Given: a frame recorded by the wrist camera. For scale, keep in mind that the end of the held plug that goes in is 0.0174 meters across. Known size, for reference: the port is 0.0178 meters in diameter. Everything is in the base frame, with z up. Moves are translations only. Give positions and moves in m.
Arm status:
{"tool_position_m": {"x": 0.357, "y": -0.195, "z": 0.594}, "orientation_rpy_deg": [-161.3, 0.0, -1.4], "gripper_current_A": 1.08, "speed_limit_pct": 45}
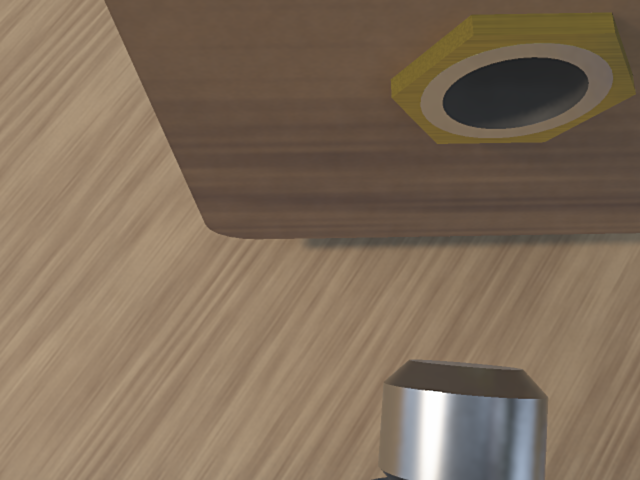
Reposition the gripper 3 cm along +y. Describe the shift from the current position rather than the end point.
{"x": 0.000, "y": 0.030, "z": 0.000}
